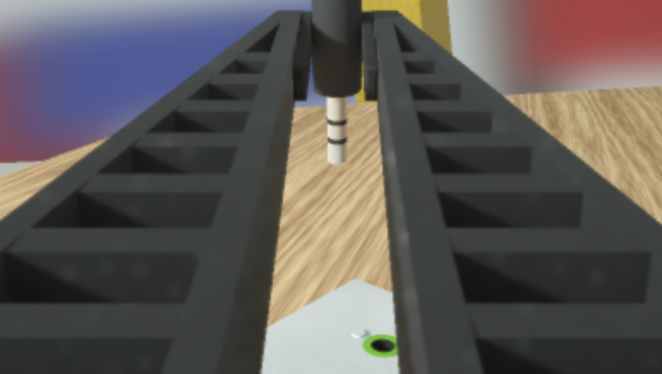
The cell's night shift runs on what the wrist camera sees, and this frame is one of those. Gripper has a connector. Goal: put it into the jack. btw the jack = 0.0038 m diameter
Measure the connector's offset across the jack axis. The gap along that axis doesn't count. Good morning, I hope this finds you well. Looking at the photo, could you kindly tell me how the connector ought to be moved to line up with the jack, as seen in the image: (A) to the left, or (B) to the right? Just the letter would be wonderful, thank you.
B
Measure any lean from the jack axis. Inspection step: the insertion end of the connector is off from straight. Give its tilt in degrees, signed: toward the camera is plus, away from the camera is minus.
-12°
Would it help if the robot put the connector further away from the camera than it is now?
No
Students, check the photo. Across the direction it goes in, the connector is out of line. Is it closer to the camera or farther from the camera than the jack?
Farther
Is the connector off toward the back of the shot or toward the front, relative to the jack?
Toward the back
